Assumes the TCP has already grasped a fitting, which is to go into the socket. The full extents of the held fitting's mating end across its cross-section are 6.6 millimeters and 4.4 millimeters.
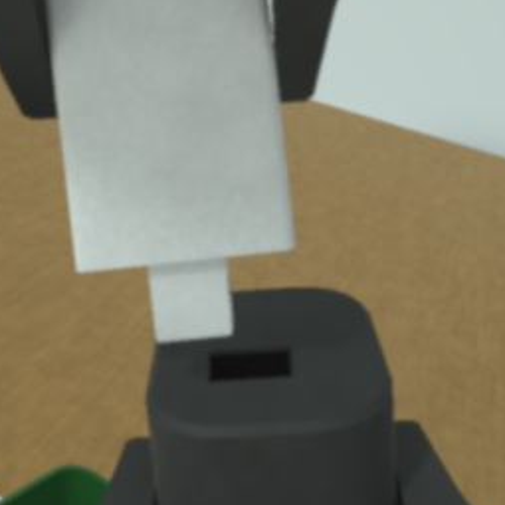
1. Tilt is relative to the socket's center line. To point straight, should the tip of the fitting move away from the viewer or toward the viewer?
away

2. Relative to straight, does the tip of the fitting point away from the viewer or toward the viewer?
toward

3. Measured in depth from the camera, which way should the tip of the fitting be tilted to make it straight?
Away from the camera

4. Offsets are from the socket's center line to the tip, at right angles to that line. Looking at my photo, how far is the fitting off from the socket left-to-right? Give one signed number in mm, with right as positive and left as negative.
-4.6 mm

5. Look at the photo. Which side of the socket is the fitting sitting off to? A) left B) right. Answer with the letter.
A

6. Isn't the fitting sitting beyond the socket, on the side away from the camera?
No

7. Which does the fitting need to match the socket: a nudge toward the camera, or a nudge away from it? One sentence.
It needs a nudge away from the camera.
